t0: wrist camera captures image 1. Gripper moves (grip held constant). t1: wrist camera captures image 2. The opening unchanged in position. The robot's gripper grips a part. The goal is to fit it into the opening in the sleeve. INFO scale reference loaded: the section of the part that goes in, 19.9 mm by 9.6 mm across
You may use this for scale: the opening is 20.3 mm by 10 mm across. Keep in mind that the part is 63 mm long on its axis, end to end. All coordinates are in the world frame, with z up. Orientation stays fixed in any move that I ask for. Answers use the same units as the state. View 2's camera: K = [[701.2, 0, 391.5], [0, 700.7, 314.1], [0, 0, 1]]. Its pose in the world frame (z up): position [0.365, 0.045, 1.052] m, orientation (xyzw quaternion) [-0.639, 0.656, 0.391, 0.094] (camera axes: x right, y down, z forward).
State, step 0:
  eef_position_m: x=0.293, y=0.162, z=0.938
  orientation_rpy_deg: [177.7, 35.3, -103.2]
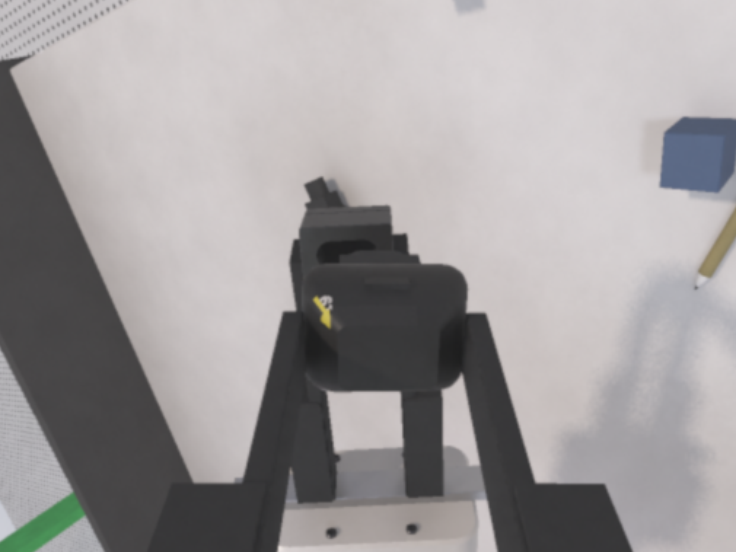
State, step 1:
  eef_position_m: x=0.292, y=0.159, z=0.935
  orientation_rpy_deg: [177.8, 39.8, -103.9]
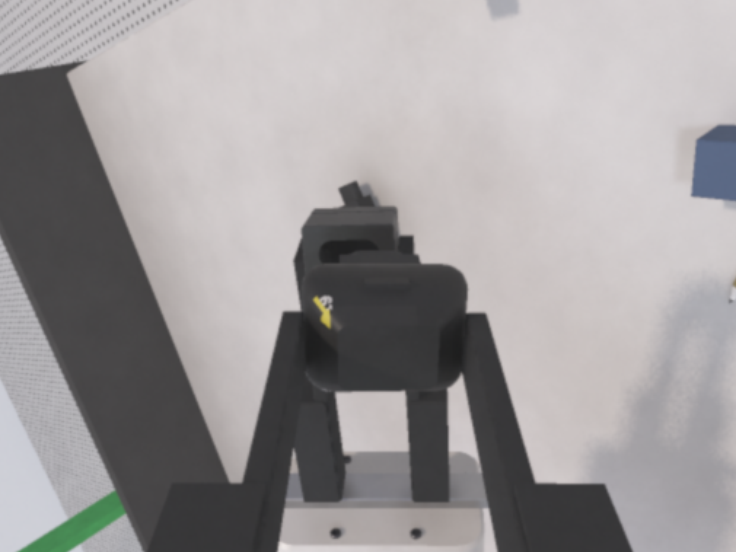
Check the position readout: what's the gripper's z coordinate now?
0.935
